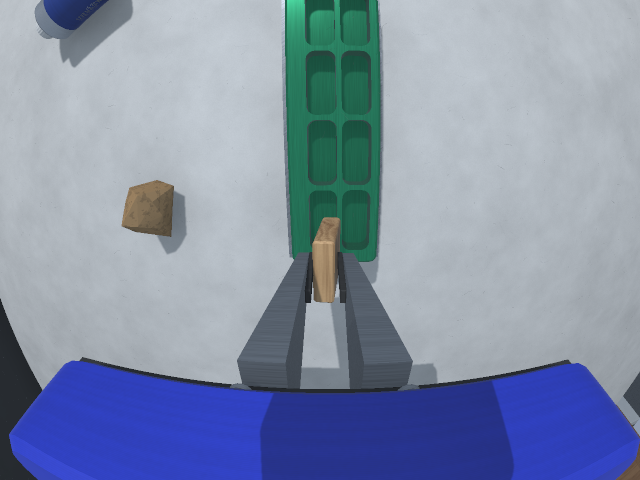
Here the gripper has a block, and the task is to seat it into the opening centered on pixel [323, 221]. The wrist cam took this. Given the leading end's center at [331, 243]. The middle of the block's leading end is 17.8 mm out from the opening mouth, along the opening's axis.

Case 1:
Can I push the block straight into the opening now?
Not yet. Tilt the block's tail end 6° right, pivoting on its leading end. Shift the block 4.7 mm left and 7.7 mm closer to the camera. Then guide it straight in.

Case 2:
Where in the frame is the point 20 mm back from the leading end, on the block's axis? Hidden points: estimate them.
[327, 258]

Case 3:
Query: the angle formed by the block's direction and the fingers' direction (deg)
6

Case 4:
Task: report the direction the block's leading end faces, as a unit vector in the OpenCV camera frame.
[0.13, -0.36, 0.93]

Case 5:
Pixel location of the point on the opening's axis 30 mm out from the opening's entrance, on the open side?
[322, 238]

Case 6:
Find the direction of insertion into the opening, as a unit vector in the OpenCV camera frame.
[0.02, -0.35, 0.93]

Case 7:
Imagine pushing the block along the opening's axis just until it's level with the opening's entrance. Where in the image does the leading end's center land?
[330, 233]
